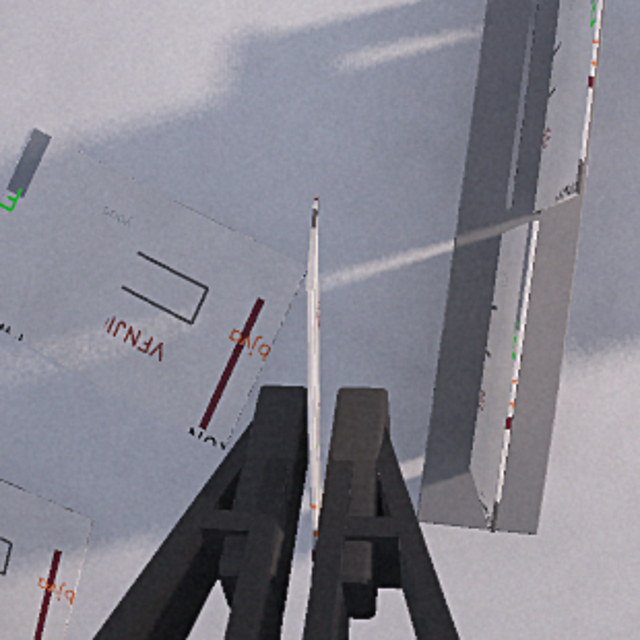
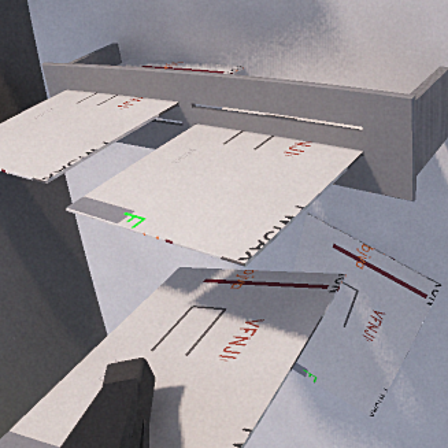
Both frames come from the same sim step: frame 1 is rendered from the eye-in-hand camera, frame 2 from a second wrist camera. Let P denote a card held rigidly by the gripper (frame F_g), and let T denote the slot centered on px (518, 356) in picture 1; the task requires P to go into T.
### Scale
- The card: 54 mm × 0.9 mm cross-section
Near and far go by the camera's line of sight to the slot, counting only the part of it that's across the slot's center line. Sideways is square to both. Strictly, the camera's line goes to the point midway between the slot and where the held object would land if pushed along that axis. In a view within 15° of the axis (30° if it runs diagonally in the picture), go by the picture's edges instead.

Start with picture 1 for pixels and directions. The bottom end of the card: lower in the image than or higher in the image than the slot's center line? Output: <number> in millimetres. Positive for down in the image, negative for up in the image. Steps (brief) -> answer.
Tip at [316, 321], slot at [518, 356]
Gap along the axis ≈ 11.6 mm
Pushed straight in, it lands at [321, 318]
Its miss has a component of 37.3 px up in the image
Scale that way ≈ 4.48 px/mm
Offset = 37.3 / 4.48 = 8.3 mm
=> -8.3
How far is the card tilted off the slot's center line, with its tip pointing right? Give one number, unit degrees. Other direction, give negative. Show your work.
Tip at [316, 321]
50 mm back along its center line: [314, 403]
If it were straight, that would be at [284, 339]
The difference has a component of 29.3 px right
At about 6.3 px/mm, that's 29.3 / 6.3 = 4.7 mm
Its back end leans asin(4.7 / 50) = 5° that way, so its tip points left
=> -5
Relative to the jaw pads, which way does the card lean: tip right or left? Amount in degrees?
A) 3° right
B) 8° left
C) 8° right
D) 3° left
B
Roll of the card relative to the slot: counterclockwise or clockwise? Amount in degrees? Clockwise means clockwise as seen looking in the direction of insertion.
counterclockwise, 8°
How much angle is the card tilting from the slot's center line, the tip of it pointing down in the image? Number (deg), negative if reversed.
-12
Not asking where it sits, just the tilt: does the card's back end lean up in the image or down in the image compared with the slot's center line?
down
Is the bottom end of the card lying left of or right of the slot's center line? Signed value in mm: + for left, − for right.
43.7
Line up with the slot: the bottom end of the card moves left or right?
right
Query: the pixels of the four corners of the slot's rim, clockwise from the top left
[530, 238], [537, 239], [505, 471], [498, 470]
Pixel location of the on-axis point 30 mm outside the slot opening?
[535, 370]
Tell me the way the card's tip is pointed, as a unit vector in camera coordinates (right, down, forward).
[-0.15, -0.10, 0.98]
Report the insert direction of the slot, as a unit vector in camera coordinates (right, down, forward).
[-0.05, 0.11, 0.99]
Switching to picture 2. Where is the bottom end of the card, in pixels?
[258, 271]
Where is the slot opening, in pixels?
[269, 116]
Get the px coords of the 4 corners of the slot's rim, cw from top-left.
[193, 103], [359, 126], [359, 132], [194, 108]
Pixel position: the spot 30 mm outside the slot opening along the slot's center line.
[200, 164]
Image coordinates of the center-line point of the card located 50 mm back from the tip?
[171, 374]
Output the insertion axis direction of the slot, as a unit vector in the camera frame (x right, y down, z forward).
[0.58, -0.50, 0.64]
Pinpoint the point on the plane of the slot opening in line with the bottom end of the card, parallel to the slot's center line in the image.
[279, 250]
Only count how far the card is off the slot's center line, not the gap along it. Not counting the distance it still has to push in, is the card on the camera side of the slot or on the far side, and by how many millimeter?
On the far side, 31.9 mm.
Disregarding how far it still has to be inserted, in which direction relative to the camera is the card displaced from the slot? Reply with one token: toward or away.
away
